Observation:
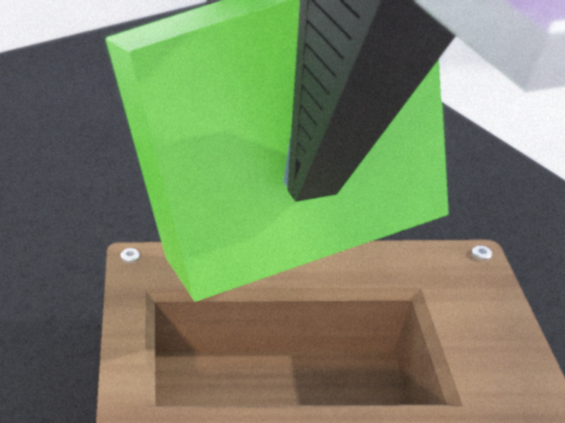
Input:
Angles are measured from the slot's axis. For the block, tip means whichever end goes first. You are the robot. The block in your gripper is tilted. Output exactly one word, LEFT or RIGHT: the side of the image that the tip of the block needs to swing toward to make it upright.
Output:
LEFT
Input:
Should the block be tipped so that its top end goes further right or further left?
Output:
right
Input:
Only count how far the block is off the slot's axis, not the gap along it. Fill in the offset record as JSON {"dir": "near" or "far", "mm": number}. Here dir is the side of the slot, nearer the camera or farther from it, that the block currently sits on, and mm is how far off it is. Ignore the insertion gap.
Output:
{"dir": "far", "mm": 9.6}
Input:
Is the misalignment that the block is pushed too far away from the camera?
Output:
Yes
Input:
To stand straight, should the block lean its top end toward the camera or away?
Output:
toward
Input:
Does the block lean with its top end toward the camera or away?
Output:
away
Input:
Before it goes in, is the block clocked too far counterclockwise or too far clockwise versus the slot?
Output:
counterclockwise
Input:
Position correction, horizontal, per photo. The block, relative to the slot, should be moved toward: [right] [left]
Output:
Right
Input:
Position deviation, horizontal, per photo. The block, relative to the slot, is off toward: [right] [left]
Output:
Left
